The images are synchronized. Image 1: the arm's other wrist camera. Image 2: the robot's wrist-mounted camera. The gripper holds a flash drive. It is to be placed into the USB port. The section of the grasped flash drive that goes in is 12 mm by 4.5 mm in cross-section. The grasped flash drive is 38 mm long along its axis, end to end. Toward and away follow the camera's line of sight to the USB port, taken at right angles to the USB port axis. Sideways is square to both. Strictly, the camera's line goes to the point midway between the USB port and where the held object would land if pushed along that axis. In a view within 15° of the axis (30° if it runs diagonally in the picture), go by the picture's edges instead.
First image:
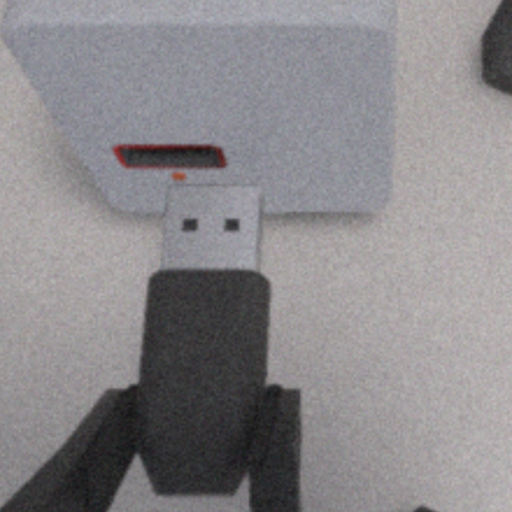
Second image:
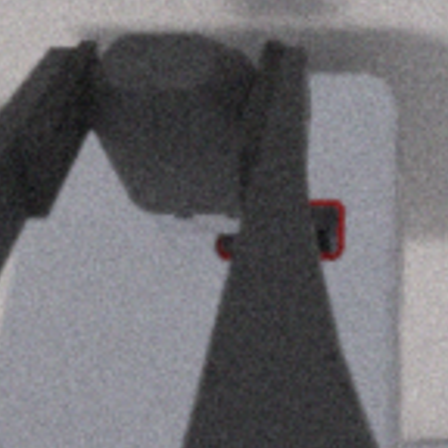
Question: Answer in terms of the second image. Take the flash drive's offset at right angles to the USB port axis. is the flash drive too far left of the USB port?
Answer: yes
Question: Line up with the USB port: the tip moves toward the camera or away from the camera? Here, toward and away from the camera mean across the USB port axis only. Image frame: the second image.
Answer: Toward
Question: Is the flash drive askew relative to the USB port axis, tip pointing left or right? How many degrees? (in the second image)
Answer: Left, 1°
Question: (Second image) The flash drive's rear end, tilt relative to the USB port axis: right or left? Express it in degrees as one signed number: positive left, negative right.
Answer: -1
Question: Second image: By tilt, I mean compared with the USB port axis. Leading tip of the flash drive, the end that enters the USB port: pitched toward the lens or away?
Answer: Toward the lens
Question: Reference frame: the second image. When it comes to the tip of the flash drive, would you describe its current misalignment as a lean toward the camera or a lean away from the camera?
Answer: Toward
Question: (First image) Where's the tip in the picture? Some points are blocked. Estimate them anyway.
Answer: x=216, y=190
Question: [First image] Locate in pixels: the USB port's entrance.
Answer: x=170, y=156
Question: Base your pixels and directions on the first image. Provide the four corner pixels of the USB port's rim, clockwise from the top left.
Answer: x=117, y=147, x=215, y=147, x=222, y=165, x=127, y=165
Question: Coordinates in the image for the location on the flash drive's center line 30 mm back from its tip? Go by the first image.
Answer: x=200, y=423
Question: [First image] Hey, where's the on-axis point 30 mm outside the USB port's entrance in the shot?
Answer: x=148, y=381
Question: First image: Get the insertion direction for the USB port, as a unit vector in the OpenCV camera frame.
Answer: [0.00, -0.91, 0.40]
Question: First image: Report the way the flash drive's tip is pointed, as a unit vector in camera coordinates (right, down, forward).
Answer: [0.00, -0.93, 0.37]
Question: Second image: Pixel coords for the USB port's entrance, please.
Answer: x=281, y=229
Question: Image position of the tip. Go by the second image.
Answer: x=218, y=213
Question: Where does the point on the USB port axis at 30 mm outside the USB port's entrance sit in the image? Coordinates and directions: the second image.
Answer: x=250, y=135
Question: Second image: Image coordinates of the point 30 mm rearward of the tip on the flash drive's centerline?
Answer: x=174, y=100
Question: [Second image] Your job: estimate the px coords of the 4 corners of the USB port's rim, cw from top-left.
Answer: x=225, y=205, x=339, y=205, x=337, y=253, x=221, y=253
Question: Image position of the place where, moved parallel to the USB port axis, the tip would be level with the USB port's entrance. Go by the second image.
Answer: x=224, y=226
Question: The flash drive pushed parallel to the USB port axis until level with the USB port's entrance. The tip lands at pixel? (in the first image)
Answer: x=219, y=158
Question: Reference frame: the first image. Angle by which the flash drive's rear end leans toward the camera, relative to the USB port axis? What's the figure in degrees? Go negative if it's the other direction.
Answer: -2
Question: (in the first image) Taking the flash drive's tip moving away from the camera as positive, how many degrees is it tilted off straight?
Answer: -2°
